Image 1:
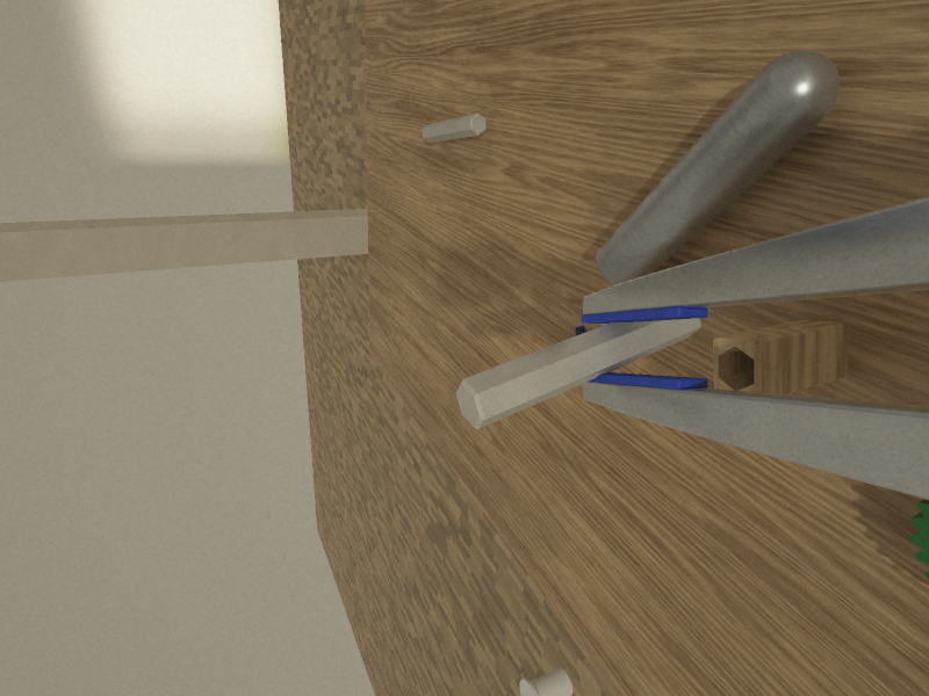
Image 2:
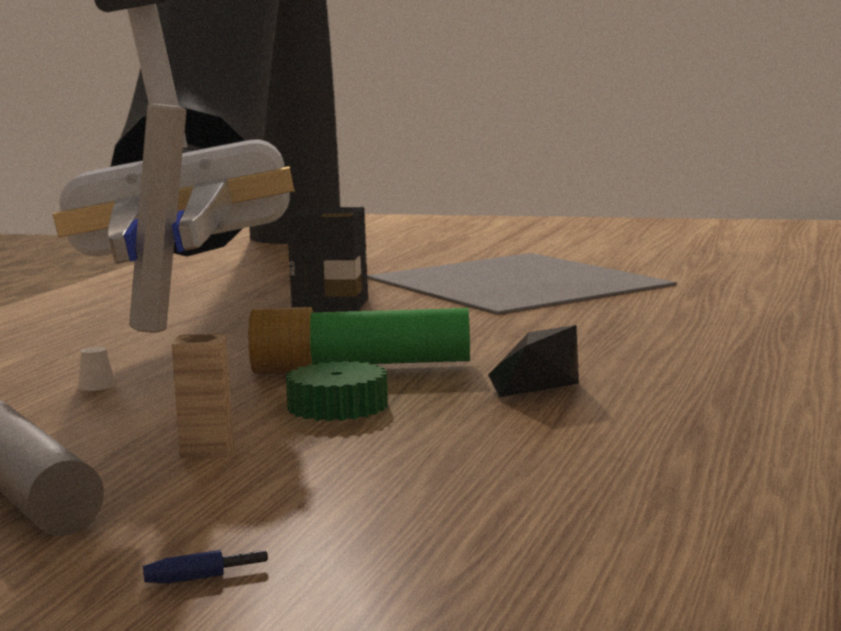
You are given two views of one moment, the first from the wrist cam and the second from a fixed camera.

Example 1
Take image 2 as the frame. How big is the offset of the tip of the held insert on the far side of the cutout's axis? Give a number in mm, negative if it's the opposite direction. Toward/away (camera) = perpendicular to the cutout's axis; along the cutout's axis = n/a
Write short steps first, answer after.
Image 2: tip at (147, 329), cutout at (199, 338)
Image 1: tip at (685, 316), cutout at (735, 369)
Let g be the gap along the axis, d the offset away from image 2's camera, and s the offset to the right in image 2
s ≈ -19.3 mm
In image 2 it looks 4.8 mm out along the axis: 0.98 g + 0.22 d = 4.8
In image 1 it looks 9.4 mm out along the axis: 0.63 g - 0.77 d + 0.13 s = 9.4
Solving: g = 7.1 mm, d = -9.7 mm
Answer: -9.7

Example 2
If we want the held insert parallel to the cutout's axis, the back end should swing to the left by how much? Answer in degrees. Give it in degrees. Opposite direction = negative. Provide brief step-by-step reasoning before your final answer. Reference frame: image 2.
Tip at (147, 329)
50 mm back along its center line: (159, 198)
If it were straight, that would be at (137, 198)
The difference has a component of 21.4 px to the right
At about 2.74 px/mm, that's 21.4 / 2.74 = 7.8 mm
Its back end leans asin(7.8 / 50) = 9° that way, so its tip points to the left
Answer: 9

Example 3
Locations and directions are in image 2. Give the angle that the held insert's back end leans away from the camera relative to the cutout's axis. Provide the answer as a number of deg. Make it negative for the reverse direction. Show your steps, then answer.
If it were straight, the held insert would be seen about 78° from end-on
It's seen about 78° from end-on
Its back end leans 78 - 78 = 0°
Answer: 0

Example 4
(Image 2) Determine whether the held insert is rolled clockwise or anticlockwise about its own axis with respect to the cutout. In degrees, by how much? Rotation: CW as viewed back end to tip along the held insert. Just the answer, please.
anticlockwise, 6 degrees
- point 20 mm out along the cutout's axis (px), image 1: (691, 380)
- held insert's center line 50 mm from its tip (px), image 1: (568, 364)
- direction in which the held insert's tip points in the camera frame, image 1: [0.85, -0.30, 0.43]
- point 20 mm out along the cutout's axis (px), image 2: (195, 288)
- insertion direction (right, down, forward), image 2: [0.03, 0.98, 0.20]
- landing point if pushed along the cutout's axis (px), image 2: (148, 347)
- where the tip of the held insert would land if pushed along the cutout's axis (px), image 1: (700, 313)
